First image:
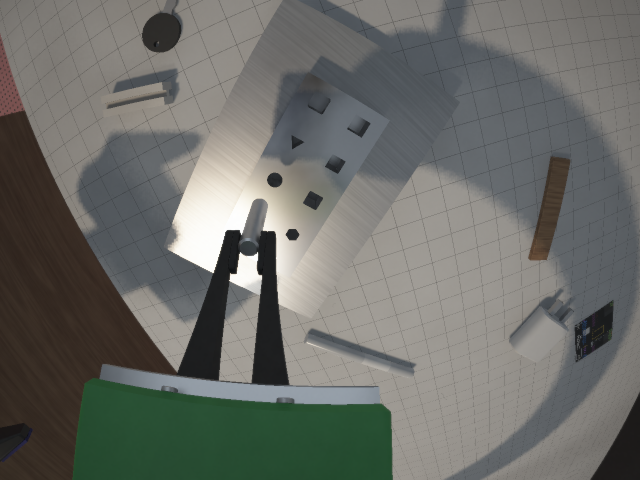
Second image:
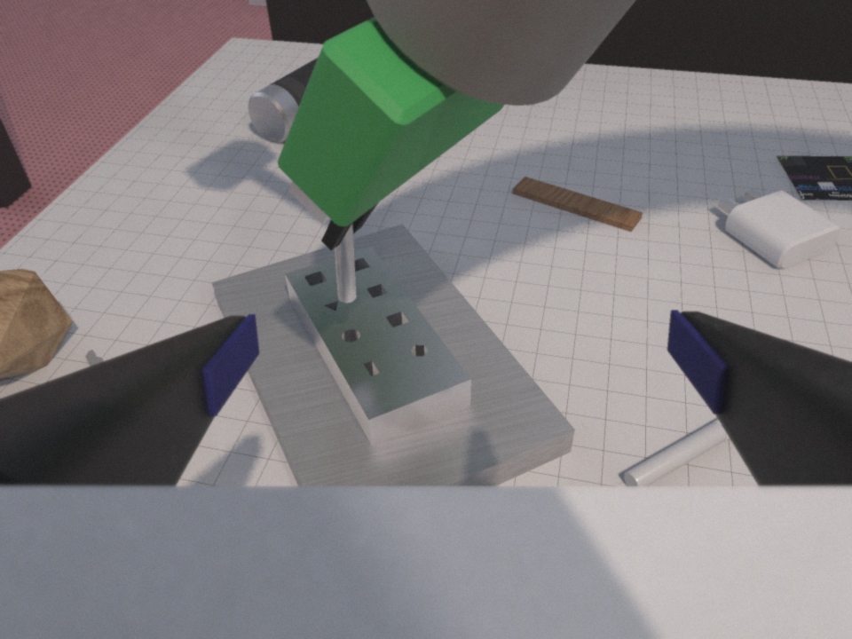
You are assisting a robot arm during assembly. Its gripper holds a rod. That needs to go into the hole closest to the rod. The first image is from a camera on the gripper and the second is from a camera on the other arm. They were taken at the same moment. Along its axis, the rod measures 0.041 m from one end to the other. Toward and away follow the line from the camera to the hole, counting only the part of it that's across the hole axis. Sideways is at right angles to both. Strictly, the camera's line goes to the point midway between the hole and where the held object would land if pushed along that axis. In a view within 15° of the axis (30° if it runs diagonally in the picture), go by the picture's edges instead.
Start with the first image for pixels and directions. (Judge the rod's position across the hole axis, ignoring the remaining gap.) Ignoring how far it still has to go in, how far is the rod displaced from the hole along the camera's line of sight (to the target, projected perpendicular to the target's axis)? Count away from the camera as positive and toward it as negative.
+5.5 mm
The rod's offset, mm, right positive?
-1.9 mm
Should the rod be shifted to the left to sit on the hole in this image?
No
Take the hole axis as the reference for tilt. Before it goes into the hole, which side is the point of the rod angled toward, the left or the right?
It's angled toward the left.
